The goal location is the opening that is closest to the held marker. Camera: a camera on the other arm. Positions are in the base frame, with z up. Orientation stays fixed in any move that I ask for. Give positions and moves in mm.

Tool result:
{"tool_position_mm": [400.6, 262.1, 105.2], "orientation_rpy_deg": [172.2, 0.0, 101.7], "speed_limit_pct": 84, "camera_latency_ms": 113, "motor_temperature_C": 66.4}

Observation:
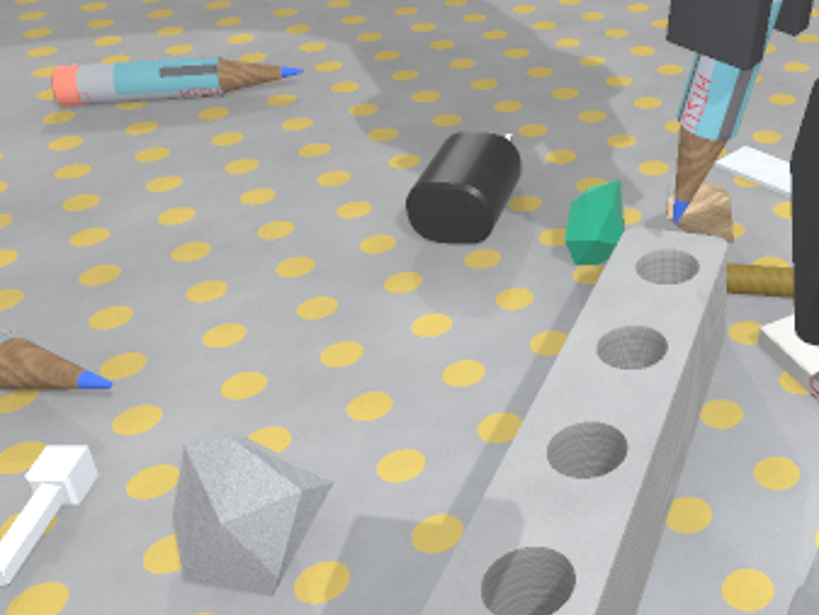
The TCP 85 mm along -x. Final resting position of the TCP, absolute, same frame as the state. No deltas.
[315.6, 262.1, 105.2]
